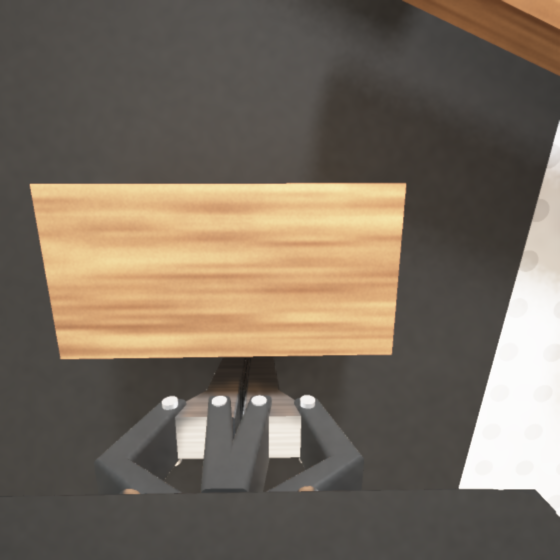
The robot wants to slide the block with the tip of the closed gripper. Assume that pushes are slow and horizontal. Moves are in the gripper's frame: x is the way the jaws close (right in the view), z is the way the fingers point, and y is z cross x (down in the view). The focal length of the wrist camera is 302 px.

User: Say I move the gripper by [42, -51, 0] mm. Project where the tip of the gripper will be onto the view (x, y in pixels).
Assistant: [354, 255]

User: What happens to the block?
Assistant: It slides, and turns counterclockwise by about 30° (seen from above).

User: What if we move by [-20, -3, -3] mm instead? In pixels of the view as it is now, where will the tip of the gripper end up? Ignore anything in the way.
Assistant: [199, 369]
